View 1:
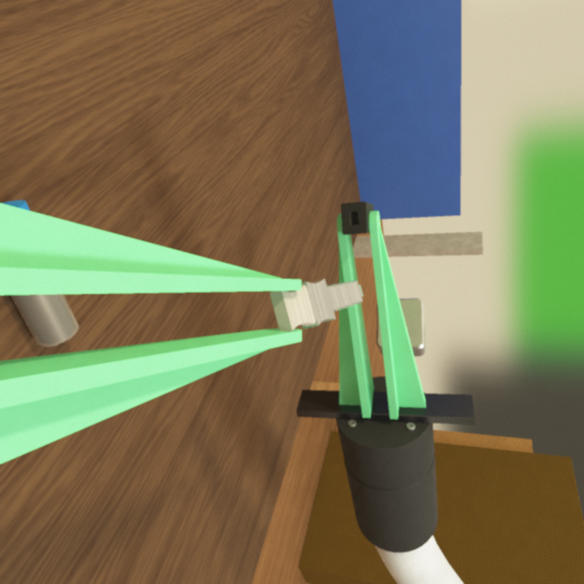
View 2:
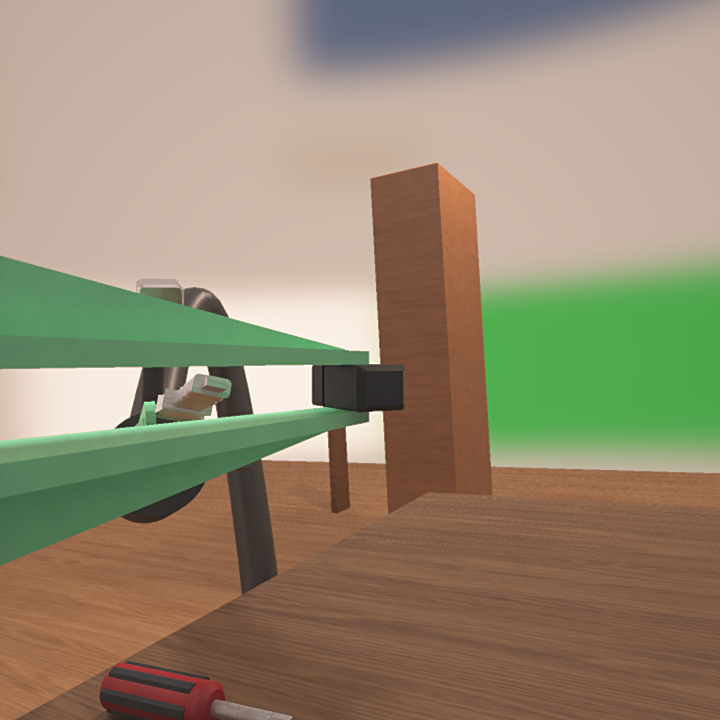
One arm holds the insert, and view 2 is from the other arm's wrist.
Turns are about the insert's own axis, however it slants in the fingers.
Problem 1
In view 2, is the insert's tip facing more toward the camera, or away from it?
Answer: Toward
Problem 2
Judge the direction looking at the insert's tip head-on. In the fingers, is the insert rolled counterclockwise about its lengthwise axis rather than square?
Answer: No
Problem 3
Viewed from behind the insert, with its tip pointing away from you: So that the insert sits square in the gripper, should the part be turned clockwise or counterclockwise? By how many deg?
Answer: Clockwise, 14°
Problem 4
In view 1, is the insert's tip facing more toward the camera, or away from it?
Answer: Away
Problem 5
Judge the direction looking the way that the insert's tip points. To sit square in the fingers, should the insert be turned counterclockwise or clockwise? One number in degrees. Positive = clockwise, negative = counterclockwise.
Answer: 14
